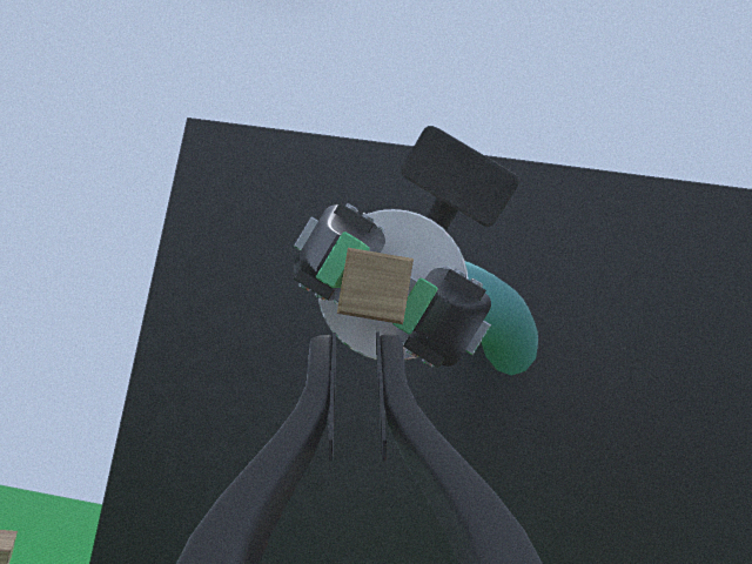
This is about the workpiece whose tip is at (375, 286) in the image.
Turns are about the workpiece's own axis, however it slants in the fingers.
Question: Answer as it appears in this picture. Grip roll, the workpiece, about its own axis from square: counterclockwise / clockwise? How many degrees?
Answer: Counterclockwise, 22 deg
